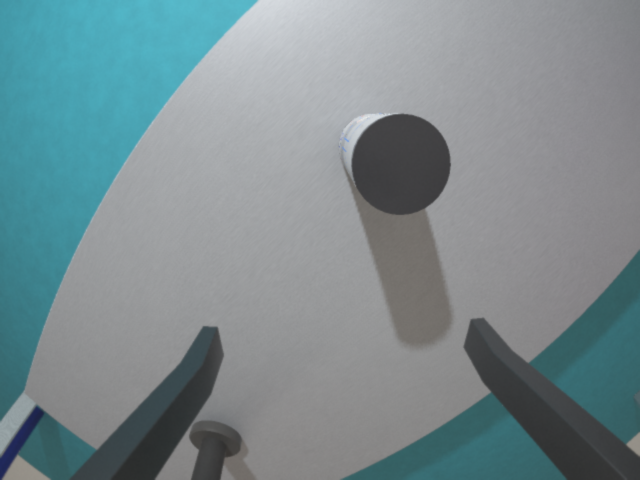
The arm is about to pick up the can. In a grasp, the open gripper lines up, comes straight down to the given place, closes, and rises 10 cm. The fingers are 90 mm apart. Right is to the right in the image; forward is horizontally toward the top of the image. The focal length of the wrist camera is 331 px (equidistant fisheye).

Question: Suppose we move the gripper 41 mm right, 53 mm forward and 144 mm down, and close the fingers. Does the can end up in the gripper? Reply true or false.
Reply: true
